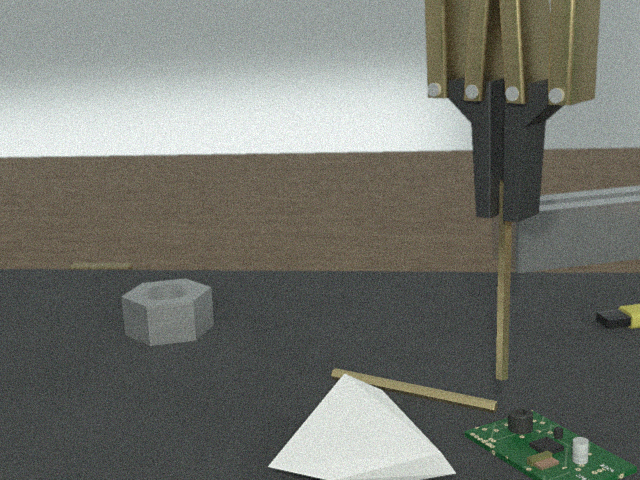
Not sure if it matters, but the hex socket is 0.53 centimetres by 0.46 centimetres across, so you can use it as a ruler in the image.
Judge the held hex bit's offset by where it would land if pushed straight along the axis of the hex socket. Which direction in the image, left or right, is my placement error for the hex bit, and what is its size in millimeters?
Left, 7 mm
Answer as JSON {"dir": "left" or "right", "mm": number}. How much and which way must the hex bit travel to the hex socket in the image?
{"dir": "right", "mm": 7}
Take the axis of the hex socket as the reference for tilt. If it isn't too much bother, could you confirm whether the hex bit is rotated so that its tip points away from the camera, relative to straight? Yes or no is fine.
Yes
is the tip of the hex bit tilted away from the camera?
yes
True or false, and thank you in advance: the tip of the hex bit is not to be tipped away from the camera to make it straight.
True
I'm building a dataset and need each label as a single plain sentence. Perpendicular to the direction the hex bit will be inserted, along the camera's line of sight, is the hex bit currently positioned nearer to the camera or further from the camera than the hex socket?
It is positioned nearer to the camera.
